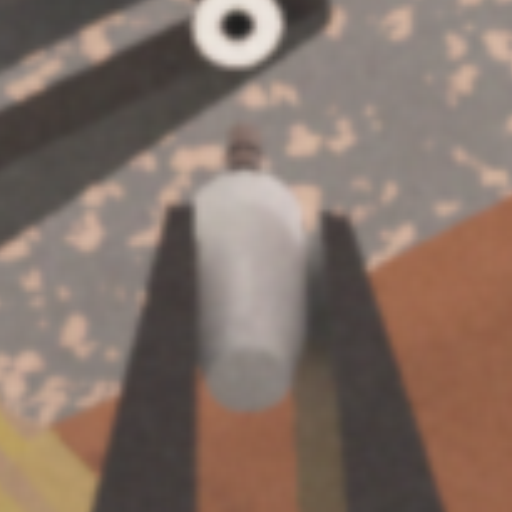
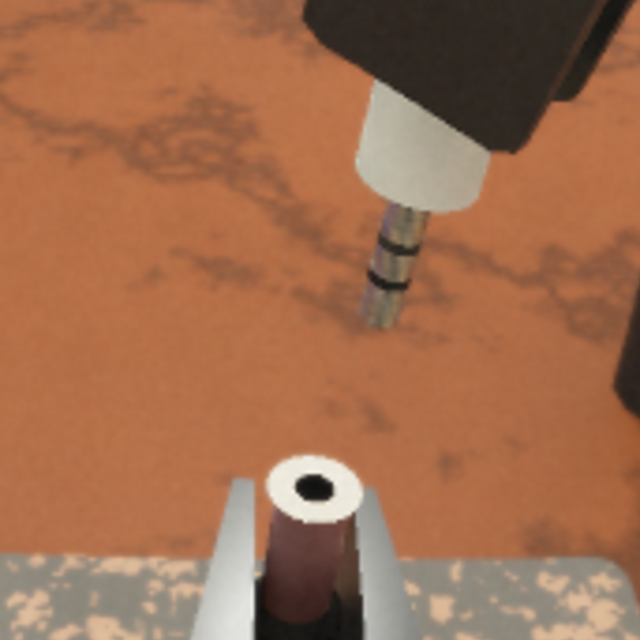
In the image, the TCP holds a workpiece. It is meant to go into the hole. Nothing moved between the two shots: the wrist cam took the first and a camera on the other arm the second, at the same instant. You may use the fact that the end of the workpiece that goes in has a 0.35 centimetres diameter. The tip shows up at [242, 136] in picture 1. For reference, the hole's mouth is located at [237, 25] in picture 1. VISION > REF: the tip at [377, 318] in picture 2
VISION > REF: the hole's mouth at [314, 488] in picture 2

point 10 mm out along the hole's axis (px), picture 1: [242, 61]
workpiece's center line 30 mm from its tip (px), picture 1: [247, 334]
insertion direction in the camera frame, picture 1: [0.03, -0.35, 0.94]
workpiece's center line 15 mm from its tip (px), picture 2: [421, 163]
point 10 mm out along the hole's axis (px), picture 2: [329, 405]
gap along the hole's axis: 20.8 mm
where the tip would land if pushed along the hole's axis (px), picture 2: [342, 503]
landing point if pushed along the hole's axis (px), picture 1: [232, 52]

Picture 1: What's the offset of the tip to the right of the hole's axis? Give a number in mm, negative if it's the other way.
-0.8

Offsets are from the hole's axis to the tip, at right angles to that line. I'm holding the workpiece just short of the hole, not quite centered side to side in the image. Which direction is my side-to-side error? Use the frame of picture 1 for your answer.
Leftward.

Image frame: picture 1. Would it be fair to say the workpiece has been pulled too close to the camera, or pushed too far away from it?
pushed

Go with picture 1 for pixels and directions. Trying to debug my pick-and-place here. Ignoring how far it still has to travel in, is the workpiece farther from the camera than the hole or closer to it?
Farther

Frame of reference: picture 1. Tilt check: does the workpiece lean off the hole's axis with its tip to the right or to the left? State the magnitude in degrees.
right, 3°

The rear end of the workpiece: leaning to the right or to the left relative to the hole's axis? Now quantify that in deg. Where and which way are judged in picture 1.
left, 3°

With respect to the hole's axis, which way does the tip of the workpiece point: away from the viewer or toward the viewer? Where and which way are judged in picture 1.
toward

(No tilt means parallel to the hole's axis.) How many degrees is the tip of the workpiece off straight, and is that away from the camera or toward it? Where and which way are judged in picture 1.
5°, toward the camera

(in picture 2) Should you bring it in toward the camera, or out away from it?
Out away from it
